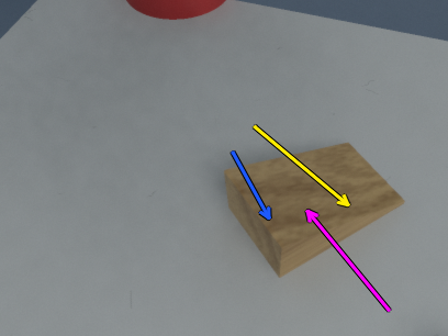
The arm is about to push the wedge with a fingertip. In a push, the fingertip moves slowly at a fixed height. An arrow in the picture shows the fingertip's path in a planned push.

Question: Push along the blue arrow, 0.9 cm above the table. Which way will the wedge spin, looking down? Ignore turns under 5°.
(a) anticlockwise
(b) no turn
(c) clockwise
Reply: a
